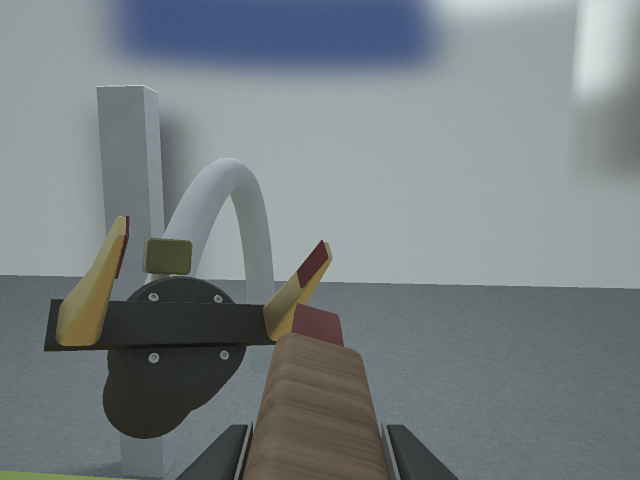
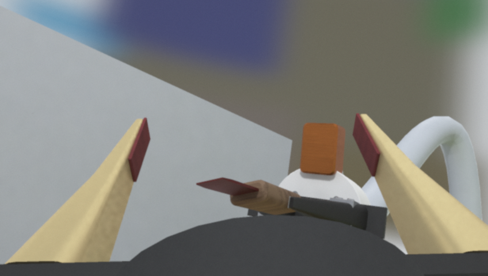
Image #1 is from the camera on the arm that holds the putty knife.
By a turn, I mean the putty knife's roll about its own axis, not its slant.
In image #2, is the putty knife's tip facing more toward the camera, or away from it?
toward
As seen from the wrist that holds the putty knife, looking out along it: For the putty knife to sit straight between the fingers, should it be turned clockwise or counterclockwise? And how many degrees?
17° counterclockwise
